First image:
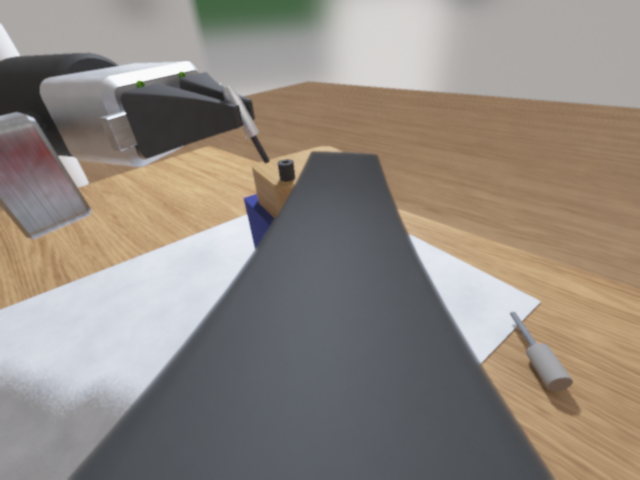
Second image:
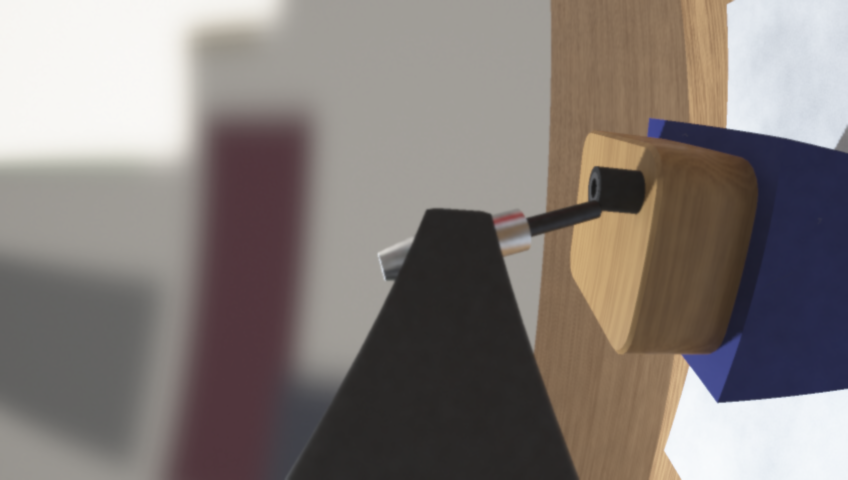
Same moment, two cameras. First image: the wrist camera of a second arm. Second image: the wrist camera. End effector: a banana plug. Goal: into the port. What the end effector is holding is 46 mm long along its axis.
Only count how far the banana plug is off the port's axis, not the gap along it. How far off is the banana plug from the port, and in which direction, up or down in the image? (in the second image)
4.4 mm down
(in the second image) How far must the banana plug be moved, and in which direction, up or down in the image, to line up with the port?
4.4 mm up
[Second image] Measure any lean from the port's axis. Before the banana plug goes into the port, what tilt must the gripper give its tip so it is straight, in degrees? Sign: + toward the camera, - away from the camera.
+14°
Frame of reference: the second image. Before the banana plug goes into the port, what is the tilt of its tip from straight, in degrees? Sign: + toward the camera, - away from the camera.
-14°
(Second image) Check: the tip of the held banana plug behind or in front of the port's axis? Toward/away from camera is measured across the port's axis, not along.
in front
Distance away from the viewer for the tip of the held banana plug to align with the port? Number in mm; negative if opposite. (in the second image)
10.4
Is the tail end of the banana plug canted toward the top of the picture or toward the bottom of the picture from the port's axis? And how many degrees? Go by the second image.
17° down
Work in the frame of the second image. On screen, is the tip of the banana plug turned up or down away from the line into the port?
up
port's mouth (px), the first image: (285, 162)
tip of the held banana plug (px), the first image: (267, 162)
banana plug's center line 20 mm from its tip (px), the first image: (250, 132)
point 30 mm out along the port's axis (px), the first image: (279, 112)
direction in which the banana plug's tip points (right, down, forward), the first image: [0.42, 0.78, 0.46]
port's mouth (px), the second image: (593, 188)
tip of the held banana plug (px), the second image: (598, 208)
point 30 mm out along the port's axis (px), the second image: (465, 177)
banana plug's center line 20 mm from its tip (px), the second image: (512, 231)
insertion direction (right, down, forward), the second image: [1.00, 0.07, -0.06]
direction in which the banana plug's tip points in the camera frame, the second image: [0.96, -0.25, 0.14]
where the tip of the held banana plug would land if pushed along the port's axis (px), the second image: (606, 209)
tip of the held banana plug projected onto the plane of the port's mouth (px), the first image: (268, 165)
